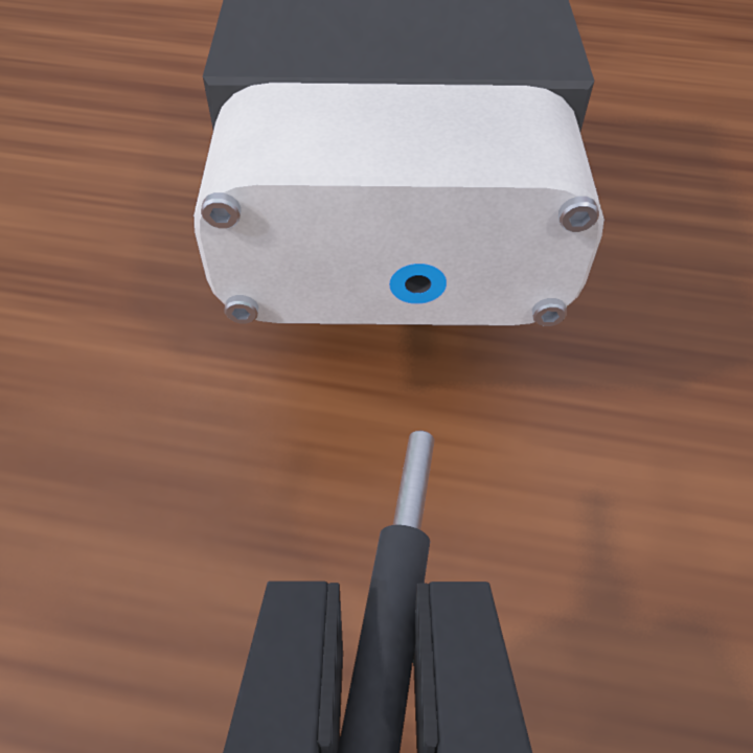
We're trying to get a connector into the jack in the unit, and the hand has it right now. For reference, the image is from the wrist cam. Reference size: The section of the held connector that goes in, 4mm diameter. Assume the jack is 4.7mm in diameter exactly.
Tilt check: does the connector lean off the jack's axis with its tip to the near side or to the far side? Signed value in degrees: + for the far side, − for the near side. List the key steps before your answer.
If it were straight, the connector would be seen about 58° from end-on
It's seen about 53° from end-on
Its rear end leans 58 - 53 = 5° to the near side, so its tip points to the far side
=> 5

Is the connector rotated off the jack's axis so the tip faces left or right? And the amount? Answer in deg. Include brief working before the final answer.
Tip at (422, 436)
30 mm back along its center line: (390, 620)
If it were straight, that would be at (430, 630)
The difference has a component of 38.3 px left
At about 7.71 px/mm, that's 38.3 / 7.71 = 5.0 mm
Its rear end leans asin(5.0 / 30) = 10° that way, so its tip points right
=> right, 10°

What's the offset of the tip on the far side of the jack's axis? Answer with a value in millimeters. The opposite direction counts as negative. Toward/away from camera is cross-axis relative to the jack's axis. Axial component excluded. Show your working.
Tip at (422, 436), jack at (418, 284)
Gap along the axis ≈ 29.0 mm
Pushed straight in, it lands at (416, 299)
Its miss has a component of 14.9 px to the far side
Scale that way ≈ 3.9 px/mm
Offset = 14.9 / 3.9 = 3.8 mm
=> 3.8

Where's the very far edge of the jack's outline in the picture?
(418, 293)

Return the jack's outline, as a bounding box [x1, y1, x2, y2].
[404, 274, 431, 293]

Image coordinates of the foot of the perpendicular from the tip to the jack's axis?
(423, 422)
